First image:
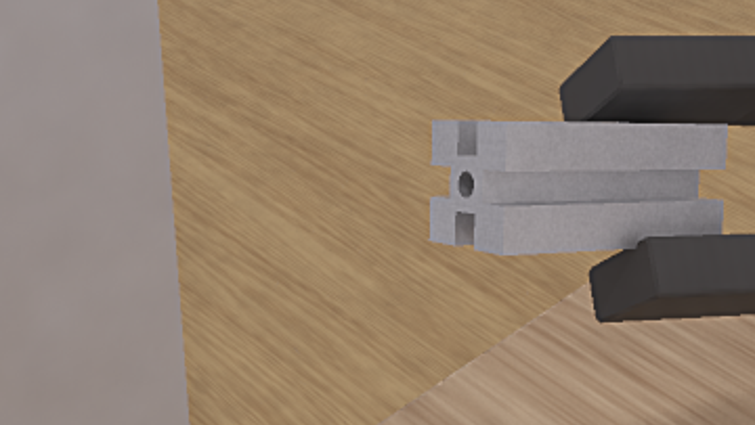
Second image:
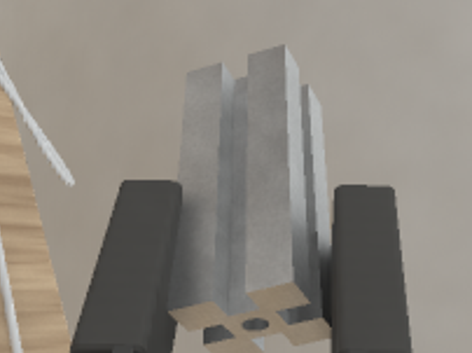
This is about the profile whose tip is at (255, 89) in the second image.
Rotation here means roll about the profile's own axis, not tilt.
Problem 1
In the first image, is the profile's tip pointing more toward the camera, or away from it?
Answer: toward
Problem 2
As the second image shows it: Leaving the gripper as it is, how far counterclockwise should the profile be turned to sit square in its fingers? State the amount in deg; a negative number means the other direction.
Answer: -21
